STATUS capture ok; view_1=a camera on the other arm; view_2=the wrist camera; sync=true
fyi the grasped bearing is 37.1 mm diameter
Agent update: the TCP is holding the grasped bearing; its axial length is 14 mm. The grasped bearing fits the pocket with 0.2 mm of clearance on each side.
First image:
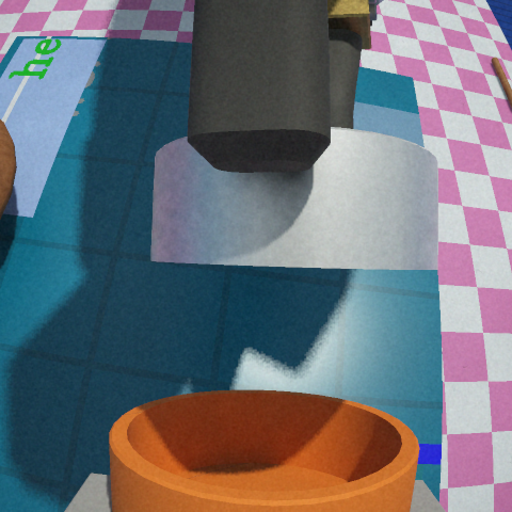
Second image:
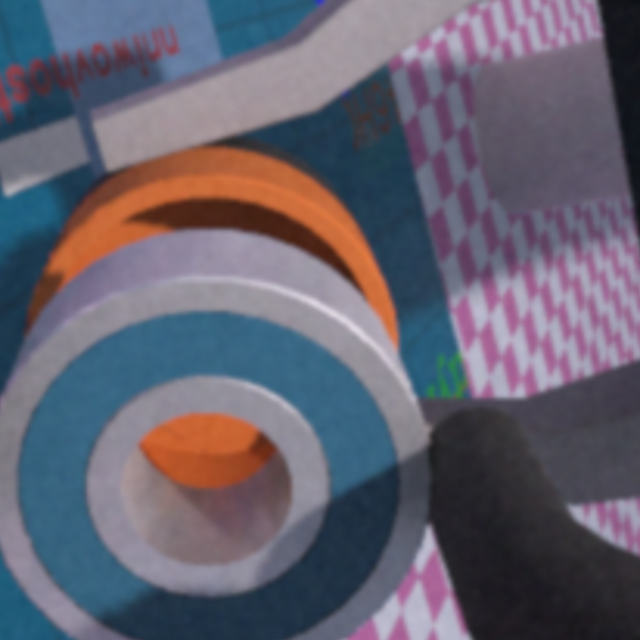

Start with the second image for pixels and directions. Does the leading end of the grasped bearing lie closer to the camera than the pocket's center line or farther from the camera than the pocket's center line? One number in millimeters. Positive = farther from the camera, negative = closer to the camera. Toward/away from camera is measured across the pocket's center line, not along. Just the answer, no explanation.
-3.0
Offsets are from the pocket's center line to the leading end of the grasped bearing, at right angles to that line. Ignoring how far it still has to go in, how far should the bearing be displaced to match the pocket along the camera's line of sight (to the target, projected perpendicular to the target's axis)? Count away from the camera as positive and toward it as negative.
+3.0 mm
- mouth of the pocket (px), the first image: [264, 429]
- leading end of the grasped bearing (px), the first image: [294, 265]
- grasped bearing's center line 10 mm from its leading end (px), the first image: [296, 189]
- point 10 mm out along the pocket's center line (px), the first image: [268, 359]
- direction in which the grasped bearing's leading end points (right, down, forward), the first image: [-0.03, 1.00, 0.00]
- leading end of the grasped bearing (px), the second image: [207, 420]
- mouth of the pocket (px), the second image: [209, 358]
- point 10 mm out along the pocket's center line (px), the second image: [209, 394]
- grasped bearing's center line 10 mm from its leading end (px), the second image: [207, 470]
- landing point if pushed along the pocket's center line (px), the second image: [208, 333]
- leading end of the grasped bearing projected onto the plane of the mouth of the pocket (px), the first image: [286, 431]
